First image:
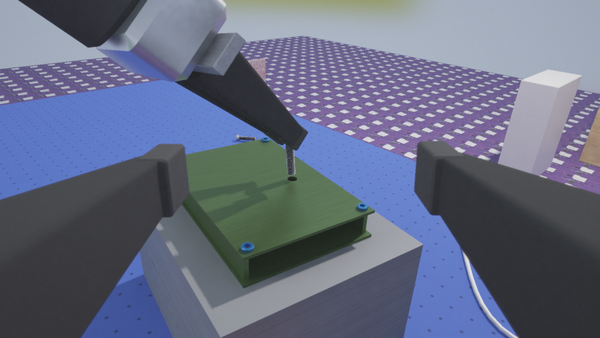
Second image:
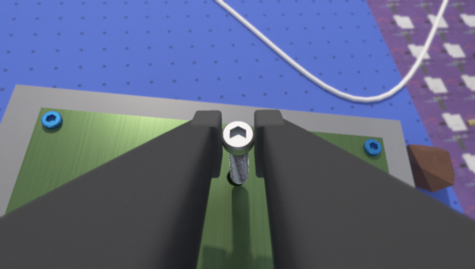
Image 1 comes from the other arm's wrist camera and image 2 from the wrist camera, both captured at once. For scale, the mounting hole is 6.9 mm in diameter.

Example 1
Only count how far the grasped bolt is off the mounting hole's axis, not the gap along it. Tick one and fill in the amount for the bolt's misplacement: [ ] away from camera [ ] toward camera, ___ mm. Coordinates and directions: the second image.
Toward camera, 1.2 mm
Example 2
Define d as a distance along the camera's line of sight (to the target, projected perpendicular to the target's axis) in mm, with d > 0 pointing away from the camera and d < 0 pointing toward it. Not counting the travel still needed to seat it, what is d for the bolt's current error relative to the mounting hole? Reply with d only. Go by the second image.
-1.2
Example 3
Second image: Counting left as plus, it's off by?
-1.0 mm
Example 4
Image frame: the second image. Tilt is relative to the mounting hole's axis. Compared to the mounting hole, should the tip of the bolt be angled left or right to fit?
Left.
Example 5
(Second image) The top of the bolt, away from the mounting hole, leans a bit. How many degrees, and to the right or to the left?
8.5° to the left
